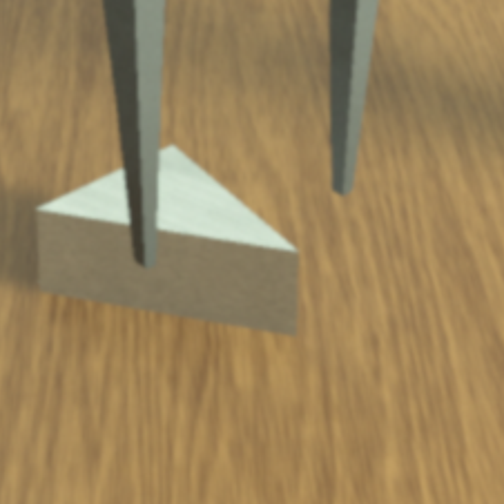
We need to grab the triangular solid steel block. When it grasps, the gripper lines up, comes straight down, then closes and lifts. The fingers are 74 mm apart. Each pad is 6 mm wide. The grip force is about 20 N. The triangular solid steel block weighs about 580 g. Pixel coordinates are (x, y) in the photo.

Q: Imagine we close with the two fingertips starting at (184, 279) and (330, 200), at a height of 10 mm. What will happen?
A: A finger hits the triangular solid steel block on the way in.
